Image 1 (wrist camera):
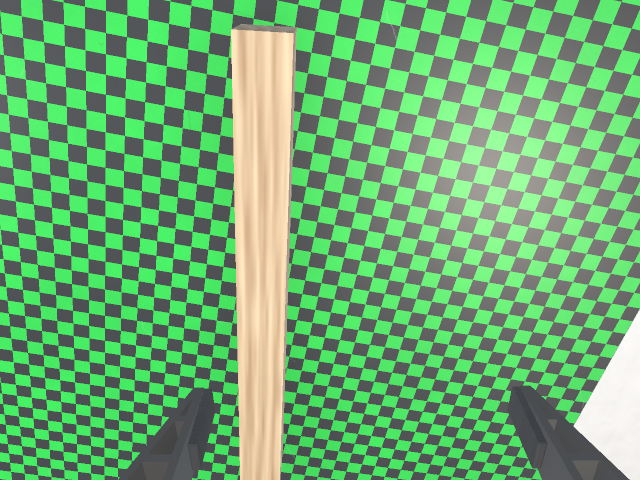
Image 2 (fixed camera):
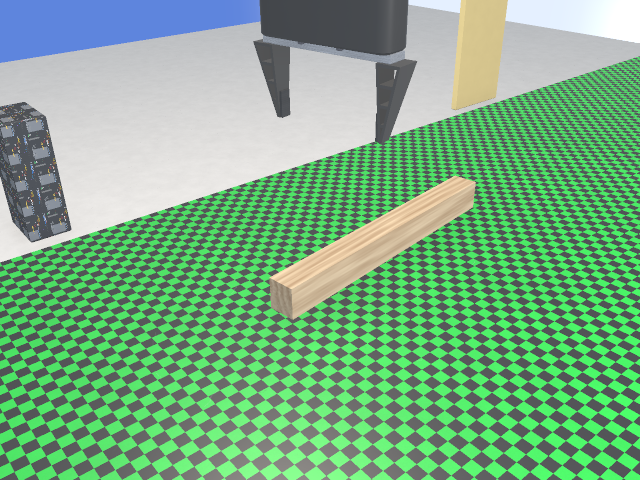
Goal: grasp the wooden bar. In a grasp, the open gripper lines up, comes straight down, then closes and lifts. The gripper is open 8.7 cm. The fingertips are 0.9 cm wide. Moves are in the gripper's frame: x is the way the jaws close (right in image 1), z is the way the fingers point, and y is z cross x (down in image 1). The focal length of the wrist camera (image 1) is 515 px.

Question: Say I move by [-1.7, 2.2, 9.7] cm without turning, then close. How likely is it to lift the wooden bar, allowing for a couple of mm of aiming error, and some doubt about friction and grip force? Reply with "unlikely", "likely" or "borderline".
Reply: likely
